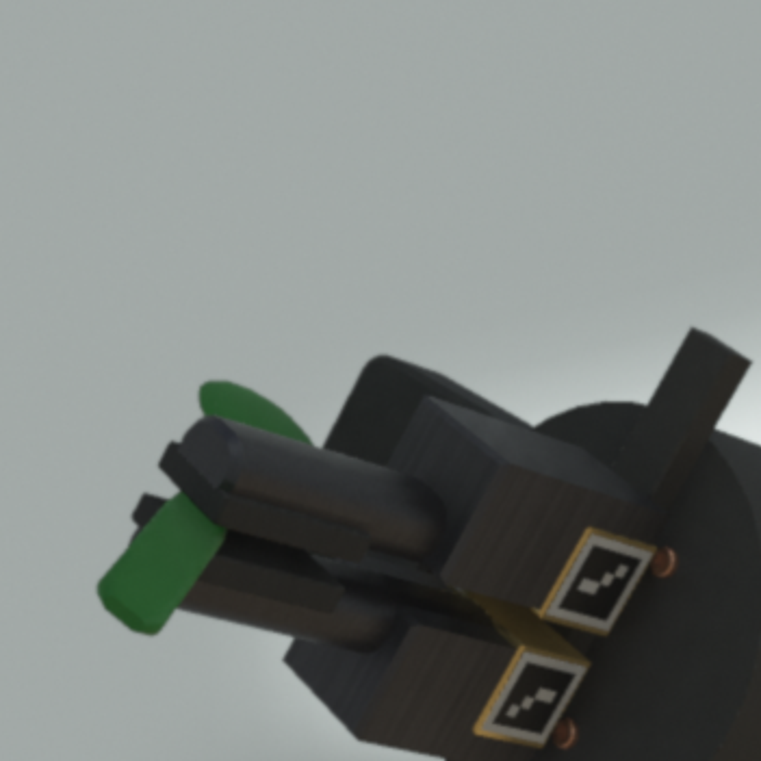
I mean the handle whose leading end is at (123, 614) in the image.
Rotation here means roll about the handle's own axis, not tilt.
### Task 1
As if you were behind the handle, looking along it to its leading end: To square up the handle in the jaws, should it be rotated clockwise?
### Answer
yes
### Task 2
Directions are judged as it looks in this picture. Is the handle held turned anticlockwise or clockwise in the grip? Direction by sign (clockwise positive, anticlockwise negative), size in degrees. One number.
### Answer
11
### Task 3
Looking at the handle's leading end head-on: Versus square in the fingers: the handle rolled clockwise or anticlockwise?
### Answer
clockwise
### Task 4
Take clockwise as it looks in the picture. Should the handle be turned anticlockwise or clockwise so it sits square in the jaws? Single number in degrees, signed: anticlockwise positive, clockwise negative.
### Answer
11
